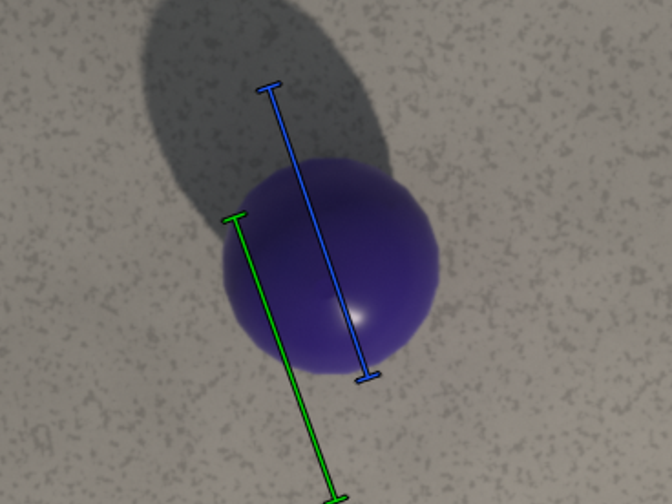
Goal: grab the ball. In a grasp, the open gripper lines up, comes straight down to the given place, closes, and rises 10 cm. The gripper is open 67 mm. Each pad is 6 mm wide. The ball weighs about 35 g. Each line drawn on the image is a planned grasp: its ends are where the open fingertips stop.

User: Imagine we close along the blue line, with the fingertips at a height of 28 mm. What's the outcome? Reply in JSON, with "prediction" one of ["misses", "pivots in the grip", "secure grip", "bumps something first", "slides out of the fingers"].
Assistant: {"prediction": "secure grip"}
